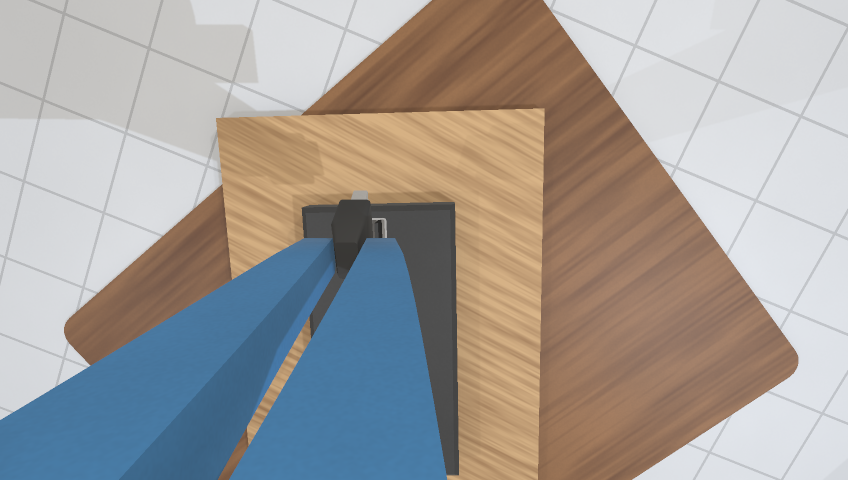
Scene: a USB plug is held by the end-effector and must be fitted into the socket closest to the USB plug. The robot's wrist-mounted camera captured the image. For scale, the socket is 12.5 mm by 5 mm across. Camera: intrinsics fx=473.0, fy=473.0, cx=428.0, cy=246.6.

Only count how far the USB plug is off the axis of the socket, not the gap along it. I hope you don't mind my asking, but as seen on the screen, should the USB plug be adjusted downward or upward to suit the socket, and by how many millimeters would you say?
Downward, 13.7 mm

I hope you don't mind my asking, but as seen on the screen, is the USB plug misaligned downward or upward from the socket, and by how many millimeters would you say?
Upward, 13.7 mm

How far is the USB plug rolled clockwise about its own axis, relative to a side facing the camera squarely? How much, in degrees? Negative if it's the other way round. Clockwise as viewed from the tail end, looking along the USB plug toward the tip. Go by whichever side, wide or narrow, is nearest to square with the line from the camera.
-17.3

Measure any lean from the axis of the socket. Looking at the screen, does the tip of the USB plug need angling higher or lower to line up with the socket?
Lower

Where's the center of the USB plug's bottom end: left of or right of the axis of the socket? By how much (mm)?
1.3 mm left

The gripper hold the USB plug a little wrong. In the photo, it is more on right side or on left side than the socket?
Left side

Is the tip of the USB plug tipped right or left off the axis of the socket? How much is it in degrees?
1.8° left

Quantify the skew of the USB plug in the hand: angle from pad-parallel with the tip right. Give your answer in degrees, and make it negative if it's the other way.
0.0
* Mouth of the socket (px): [378, 235]
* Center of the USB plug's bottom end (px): [361, 207]
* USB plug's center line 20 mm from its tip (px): [353, 238]
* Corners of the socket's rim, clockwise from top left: [371, 219], [384, 219], [385, 251], [373, 251]
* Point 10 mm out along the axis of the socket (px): [374, 239]
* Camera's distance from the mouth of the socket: 18.4 cm
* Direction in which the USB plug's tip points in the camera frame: [0.00, -0.52, 0.85]

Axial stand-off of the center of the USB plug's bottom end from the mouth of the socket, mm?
Hard to tell when looking along the axis: roughly 24 to 43 mm. A side view would help.
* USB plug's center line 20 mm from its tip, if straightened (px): [349, 213]
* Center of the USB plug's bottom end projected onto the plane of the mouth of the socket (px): [374, 200]
